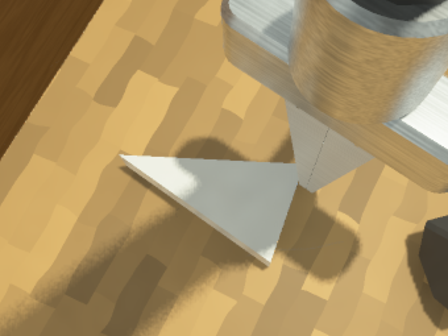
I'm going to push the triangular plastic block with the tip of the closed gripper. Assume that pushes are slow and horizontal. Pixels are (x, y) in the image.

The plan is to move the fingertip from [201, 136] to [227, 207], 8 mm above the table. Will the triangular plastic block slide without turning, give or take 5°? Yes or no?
No
